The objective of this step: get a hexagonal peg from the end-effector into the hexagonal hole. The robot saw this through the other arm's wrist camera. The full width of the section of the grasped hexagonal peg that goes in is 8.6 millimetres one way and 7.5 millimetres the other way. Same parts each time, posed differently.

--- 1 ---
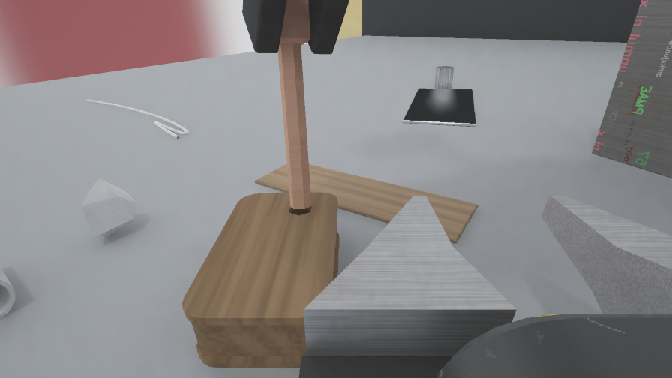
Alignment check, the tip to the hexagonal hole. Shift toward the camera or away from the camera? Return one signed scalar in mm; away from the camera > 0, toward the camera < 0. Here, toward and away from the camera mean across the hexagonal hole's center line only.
0
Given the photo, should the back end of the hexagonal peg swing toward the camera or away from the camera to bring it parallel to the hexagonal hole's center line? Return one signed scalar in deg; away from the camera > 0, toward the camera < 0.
-14.1
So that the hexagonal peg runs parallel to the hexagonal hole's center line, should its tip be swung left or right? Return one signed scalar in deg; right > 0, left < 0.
1.5

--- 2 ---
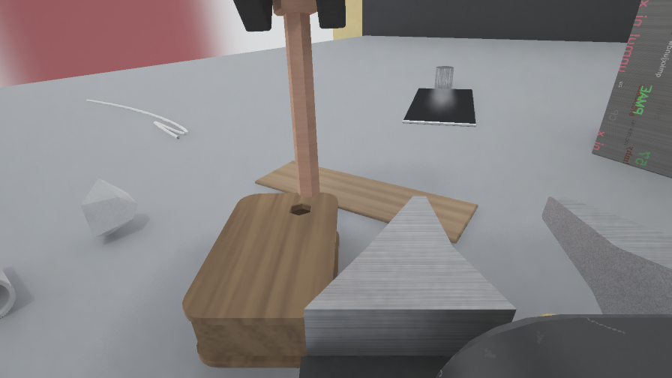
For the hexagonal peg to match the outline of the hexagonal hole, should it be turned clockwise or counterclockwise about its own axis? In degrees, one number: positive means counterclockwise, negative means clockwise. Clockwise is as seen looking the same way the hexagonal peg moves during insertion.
-22.9
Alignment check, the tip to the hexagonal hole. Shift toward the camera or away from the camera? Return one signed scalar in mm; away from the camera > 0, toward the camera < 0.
5
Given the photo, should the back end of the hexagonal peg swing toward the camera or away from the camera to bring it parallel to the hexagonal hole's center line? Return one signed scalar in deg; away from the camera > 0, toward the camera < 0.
-7.5
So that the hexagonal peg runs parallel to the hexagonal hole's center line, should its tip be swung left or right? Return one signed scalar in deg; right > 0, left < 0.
1.1

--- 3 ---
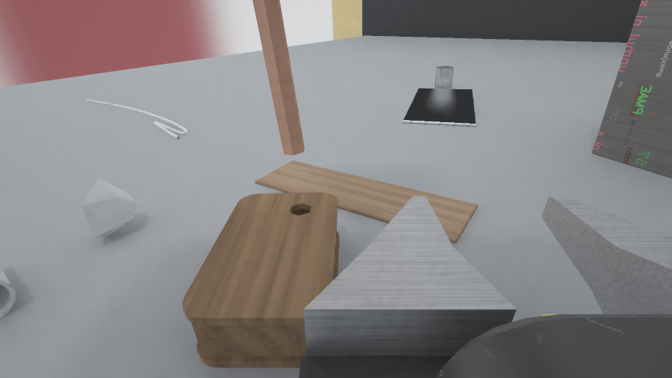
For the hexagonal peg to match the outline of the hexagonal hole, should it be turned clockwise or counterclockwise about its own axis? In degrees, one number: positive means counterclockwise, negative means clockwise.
-2.5
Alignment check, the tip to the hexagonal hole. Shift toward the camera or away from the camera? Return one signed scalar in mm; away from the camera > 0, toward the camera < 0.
-2
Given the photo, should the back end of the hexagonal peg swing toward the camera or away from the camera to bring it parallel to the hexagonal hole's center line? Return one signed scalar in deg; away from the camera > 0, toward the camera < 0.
2.1
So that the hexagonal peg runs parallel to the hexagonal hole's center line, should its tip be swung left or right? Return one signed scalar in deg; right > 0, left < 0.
-4.3
